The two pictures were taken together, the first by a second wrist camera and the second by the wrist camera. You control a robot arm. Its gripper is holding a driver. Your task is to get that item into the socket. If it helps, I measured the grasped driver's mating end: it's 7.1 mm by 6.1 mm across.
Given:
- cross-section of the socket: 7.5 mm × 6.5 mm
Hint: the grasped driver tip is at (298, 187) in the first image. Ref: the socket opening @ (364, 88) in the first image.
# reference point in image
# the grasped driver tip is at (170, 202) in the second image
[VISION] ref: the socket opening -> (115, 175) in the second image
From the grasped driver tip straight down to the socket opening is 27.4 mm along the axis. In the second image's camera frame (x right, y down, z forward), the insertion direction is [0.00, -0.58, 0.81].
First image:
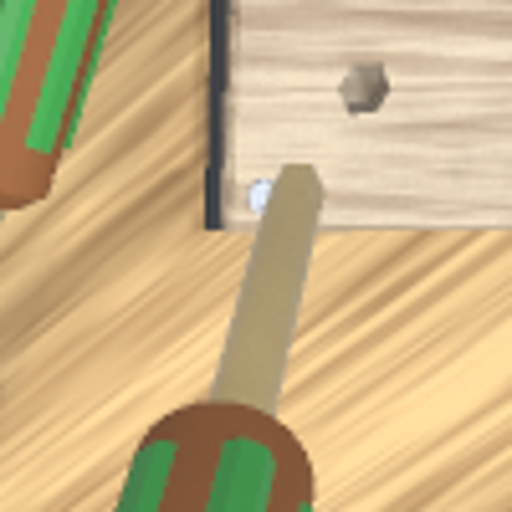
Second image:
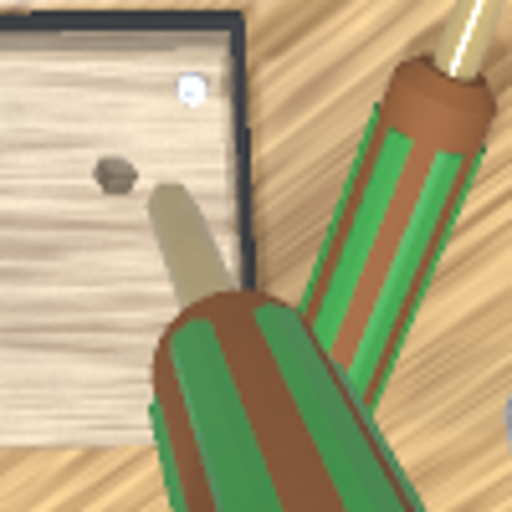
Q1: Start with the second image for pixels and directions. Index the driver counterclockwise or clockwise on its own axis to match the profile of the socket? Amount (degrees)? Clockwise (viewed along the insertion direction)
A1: 0 deg

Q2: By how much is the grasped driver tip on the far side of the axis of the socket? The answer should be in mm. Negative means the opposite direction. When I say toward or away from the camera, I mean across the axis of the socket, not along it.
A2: -10.2

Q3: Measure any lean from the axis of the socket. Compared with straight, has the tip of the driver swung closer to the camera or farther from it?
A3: farther

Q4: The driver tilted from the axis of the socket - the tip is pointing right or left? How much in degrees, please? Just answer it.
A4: left, 8 deg

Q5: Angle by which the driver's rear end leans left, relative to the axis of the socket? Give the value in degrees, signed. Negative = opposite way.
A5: -8
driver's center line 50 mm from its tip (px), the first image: (249, 376)
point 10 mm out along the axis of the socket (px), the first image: (375, 102)
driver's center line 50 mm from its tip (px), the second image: (212, 309)
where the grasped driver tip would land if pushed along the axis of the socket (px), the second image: (185, 133)
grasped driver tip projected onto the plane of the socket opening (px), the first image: (277, 141)

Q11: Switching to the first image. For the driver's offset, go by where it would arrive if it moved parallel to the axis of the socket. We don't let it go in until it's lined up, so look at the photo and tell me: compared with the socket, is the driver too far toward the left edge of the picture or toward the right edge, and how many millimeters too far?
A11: Toward the left edge, 11.7 mm

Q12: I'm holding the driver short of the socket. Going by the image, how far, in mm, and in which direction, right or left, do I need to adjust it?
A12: 11.7 mm, right
